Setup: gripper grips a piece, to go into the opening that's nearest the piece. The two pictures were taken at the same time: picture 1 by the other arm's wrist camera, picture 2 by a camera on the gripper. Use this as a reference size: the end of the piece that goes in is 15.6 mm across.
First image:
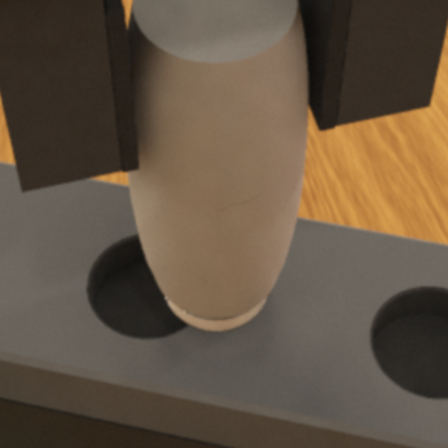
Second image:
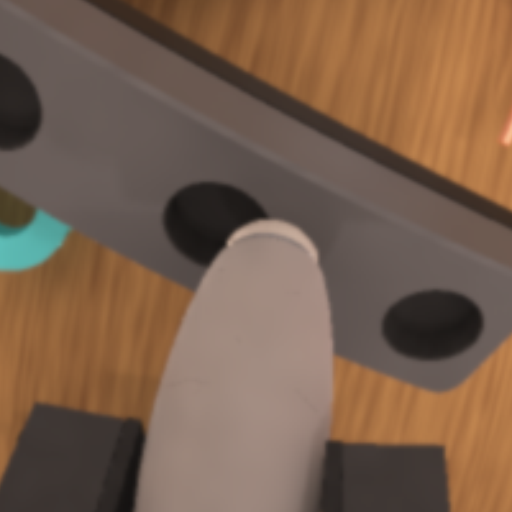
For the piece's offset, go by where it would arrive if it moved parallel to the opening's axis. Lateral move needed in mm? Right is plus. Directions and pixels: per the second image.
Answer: -10.1 mm

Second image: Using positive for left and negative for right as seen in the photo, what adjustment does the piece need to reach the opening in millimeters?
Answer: +10.1 mm

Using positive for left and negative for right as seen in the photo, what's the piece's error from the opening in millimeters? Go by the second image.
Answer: -10.1 mm

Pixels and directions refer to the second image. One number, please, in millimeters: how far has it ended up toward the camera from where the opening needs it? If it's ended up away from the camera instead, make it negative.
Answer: -1.7 mm

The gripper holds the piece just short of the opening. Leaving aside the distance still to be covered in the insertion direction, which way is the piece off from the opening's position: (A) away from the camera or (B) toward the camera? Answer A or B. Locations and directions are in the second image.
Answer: A
